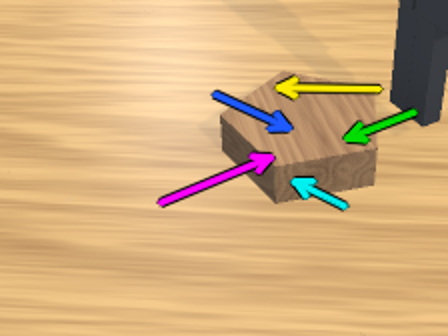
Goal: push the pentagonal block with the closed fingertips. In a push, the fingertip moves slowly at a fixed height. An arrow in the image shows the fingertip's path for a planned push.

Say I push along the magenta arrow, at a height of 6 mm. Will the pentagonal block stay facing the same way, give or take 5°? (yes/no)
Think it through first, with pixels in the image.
The push goes from (161, 202) to (270, 157).
In the image, it goes mostly right.
The center of mass is at (305, 134). Projected to the push's height, it's at (305, 143).
The push's line passes through the center of mass.
Pushing right, through the center of mass, slides it with almost no turn.
Answer: yes
